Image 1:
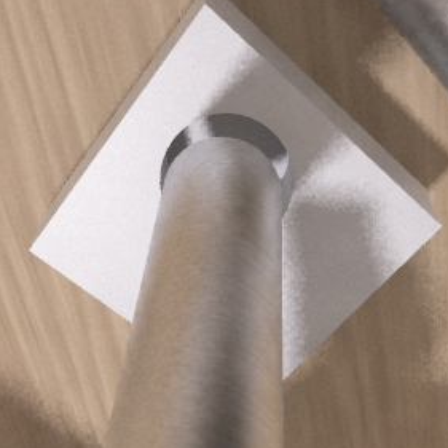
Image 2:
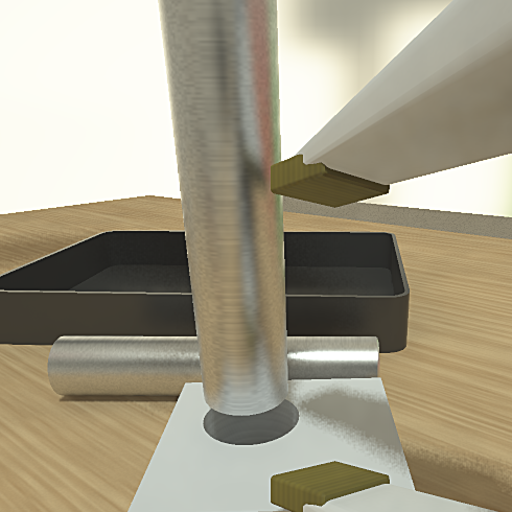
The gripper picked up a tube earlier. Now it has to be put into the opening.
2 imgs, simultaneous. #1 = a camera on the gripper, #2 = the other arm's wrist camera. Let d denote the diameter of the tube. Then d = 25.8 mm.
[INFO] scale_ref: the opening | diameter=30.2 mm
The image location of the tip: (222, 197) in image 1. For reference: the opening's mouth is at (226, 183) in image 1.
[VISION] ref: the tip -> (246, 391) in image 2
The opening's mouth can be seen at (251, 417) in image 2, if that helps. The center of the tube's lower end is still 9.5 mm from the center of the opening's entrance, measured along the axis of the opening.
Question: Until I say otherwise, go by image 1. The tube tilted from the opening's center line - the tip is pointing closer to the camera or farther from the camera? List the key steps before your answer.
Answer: Tip at (222, 197)
50 mm back along its center line: (208, 322)
If it were straight, that would be at (217, 308)
The difference has a component of 15.0 px farther from the camera
At about 5.19 px/mm, that's 15.0 / 5.19 = 2.9 mm
Its tail end leans asin(2.9 / 50) = 3° that way, so its tip points closer to the camera
Answer: Closer
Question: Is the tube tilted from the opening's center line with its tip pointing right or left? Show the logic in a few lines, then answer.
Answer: Tip at (222, 197)
50 mm back along its center line: (208, 322)
If it were straight, that would be at (217, 308)
The difference has a component of 8.0 px left
At about 5.76 px/mm, that's 8.0 / 5.76 = 1.4 mm
Its tail end leans asin(1.4 / 50) = 2° that way, so its tip points right
Answer: Right
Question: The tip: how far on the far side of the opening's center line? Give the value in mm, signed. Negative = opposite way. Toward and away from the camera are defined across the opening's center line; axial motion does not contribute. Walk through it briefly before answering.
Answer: Image 1: tip at (222, 197), opening at (226, 183)
Image 2: tip at (246, 391), opening at (251, 417)
Let g be the gap along the axis, d the offset away from image 1's camera, and s the offset to the right in image 1
s ≈ -0.8 mm
In image 1 it looks 2.8 mm out along the axis: 0.35 g + 0.94 d + 0.01 s = 2.8
In image 2 it looks 8.2 mm out along the axis: 0.85 g - 0.45 d + 0.26 s = 8.2
Solving: g = 9.6 mm, d = -0.6 mm
Answer: -0.6
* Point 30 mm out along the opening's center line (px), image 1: (224, 239)
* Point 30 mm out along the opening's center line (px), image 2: (245, 329)
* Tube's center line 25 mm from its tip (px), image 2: (241, 317)
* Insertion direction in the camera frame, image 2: [0.01, 0.92, 0.39]
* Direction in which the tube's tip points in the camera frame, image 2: [-0.01, 0.90, 0.44]
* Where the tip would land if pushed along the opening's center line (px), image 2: (248, 417)
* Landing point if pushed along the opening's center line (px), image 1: (223, 181)
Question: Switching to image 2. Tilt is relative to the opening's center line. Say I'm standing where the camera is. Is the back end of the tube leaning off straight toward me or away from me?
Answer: Toward
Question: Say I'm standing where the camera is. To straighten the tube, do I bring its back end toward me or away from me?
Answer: Away
